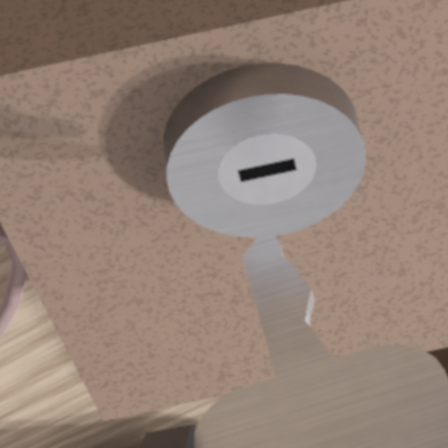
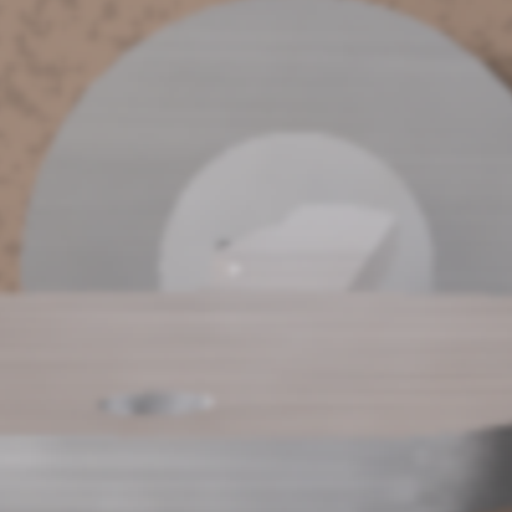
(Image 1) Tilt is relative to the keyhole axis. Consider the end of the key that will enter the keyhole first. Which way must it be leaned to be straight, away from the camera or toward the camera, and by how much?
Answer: Toward the camera, 12°

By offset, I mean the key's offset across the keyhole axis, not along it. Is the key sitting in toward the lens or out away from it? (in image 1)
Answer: out

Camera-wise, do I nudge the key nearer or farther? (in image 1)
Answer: nearer

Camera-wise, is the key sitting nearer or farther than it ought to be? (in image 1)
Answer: farther

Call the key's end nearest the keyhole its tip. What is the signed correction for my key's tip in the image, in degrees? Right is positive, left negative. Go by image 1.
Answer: 5°

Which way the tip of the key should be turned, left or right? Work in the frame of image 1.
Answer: It should be turned to the right.

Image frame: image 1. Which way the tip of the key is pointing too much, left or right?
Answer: It points too much to the left.

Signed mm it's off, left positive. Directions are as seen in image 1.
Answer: 1.6 mm
